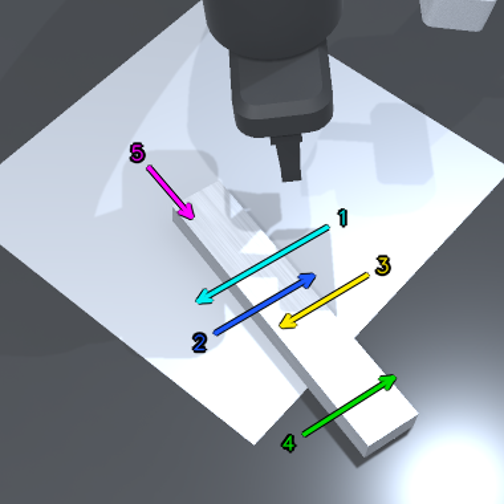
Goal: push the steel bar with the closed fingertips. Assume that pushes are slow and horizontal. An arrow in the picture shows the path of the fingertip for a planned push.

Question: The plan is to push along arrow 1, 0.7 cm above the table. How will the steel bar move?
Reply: It slides, and turns counterclockwise by about 40° (seen from above).
